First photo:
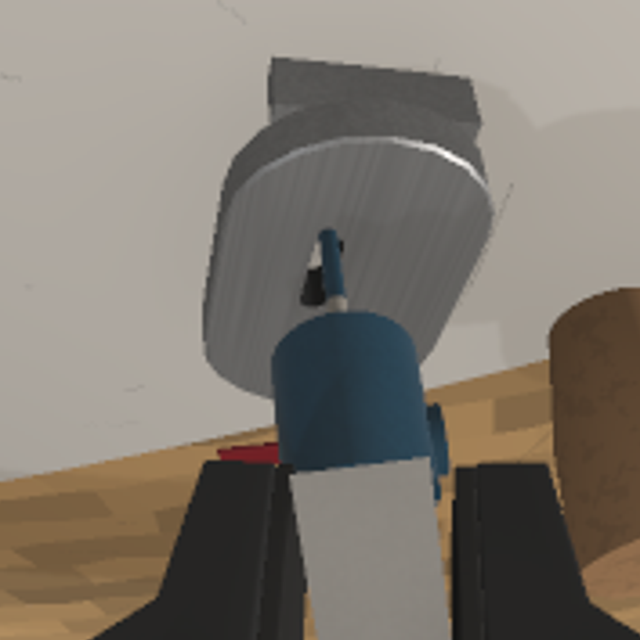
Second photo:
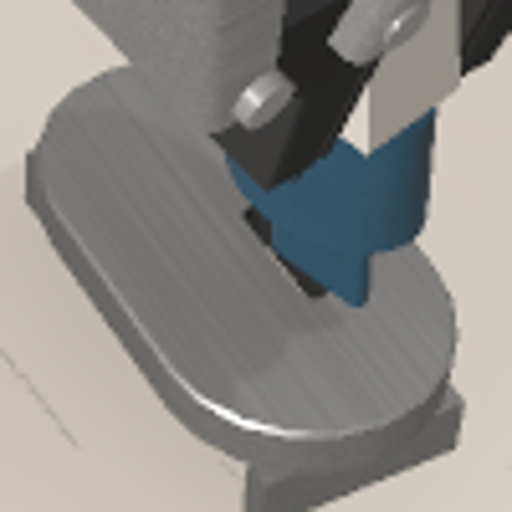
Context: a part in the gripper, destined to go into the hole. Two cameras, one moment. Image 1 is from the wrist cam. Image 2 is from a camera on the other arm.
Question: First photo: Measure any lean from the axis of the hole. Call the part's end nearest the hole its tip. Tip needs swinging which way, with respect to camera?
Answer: Away from the camera.
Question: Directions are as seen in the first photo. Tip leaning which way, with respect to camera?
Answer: Toward the camera.
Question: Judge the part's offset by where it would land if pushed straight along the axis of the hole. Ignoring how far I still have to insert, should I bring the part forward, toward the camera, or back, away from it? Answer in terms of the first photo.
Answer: I should bring it back.
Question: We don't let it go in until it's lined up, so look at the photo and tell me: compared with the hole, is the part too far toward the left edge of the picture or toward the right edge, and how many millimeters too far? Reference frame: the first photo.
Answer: Toward the right edge, 1.1 mm
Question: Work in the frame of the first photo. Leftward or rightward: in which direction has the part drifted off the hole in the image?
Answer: Rightward
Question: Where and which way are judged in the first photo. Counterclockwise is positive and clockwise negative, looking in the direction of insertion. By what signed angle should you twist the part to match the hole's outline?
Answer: -15°
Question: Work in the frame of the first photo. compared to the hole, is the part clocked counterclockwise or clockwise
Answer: counterclockwise
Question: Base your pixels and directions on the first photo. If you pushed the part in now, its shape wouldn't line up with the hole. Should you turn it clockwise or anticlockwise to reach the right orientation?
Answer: Turn it clockwise.
